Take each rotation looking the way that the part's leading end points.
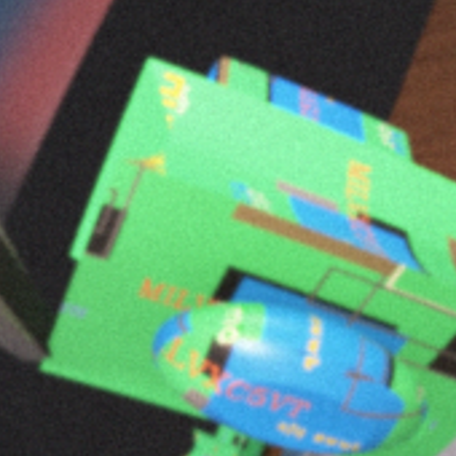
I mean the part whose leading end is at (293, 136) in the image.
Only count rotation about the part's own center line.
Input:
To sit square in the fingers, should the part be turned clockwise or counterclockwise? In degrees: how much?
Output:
Counterclockwise, 25°
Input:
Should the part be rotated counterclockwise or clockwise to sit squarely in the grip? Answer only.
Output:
Counterclockwise
